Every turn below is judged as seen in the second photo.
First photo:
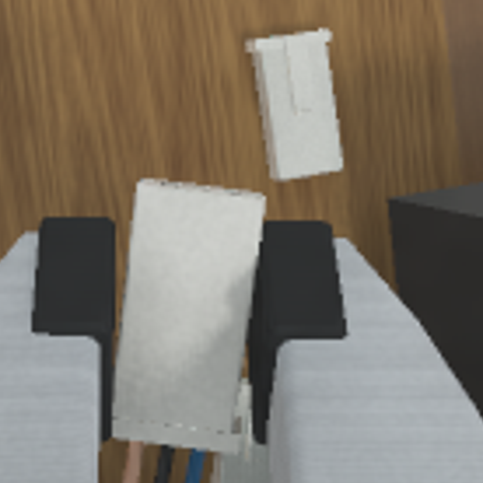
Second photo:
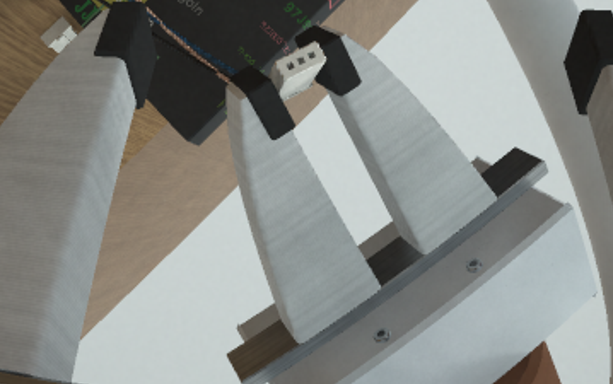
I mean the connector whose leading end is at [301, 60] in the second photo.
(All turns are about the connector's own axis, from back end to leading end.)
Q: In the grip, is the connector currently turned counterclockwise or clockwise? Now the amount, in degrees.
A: 4° clockwise
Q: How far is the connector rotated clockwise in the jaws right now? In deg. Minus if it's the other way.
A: +4
